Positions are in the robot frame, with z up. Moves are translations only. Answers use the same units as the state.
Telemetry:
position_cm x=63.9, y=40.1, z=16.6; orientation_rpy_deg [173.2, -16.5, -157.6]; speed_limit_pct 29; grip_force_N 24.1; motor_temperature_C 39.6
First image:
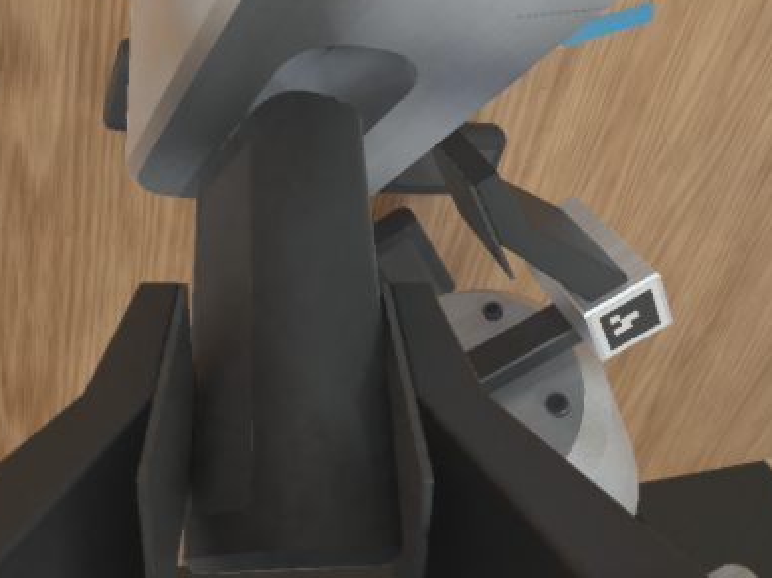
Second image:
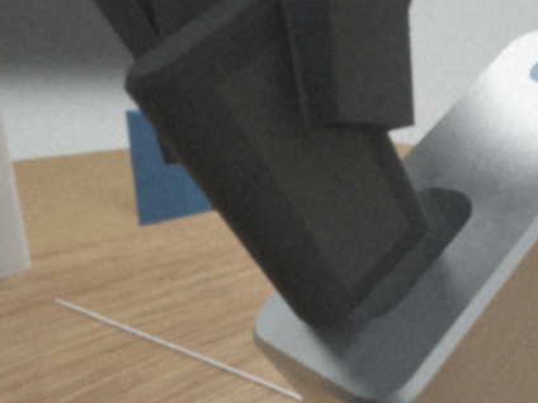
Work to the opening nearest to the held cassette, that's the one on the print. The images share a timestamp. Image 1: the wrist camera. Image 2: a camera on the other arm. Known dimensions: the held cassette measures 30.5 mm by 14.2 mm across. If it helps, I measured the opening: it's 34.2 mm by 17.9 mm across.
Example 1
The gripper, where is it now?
x=63.9, y=40.1, z=16.6
